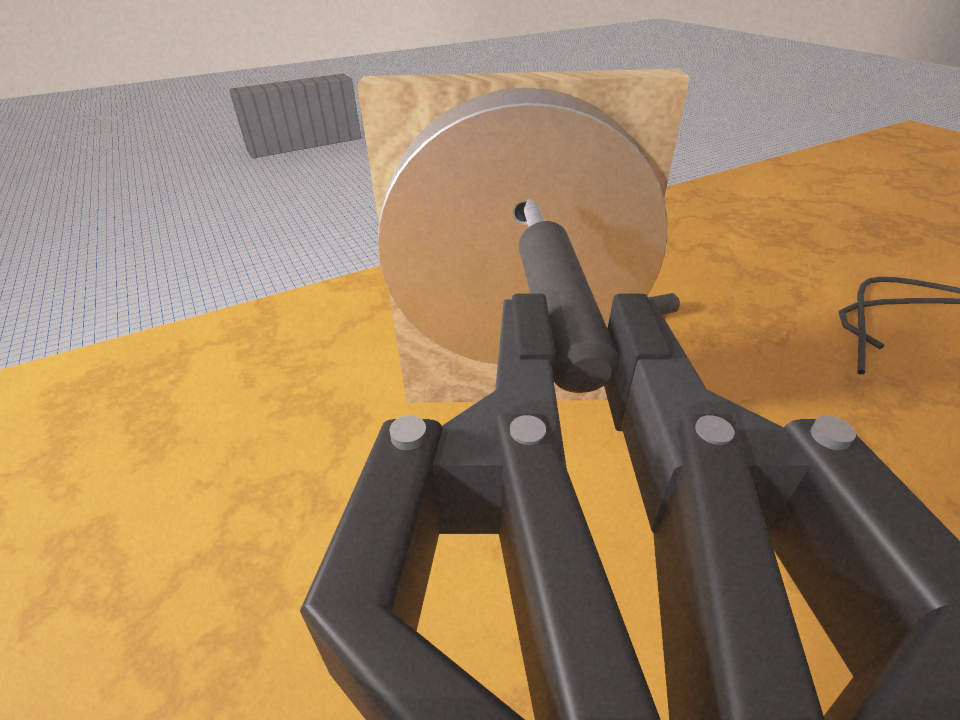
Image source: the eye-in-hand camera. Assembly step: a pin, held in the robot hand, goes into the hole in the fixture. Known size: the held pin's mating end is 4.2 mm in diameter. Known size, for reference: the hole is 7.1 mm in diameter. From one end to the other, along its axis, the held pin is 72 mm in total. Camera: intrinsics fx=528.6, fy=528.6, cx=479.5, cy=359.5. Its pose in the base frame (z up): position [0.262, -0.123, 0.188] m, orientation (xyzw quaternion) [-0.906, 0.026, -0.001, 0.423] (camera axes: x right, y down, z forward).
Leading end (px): x=528, y=199
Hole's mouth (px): x=524, y=213
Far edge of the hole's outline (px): x=526, y=222
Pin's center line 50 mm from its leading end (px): x=563, y=302
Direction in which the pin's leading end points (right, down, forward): [-0.07, -0.64, 0.76]
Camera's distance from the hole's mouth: 18.9 cm
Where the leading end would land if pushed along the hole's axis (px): x=521, y=157
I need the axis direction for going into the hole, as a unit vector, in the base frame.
[0.05, 1.00, 0.00]
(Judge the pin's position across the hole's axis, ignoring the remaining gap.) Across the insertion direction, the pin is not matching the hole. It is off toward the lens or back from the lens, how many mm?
Toward the lens, 19 mm.
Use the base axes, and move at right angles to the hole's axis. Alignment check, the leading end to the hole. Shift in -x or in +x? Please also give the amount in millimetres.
+x, 2 mm
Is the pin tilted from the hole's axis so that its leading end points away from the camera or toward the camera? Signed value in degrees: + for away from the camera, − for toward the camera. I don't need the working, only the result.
-1
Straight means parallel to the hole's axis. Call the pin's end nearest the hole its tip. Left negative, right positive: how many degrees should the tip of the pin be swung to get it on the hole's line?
4°
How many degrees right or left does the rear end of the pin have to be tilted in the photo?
4° left.
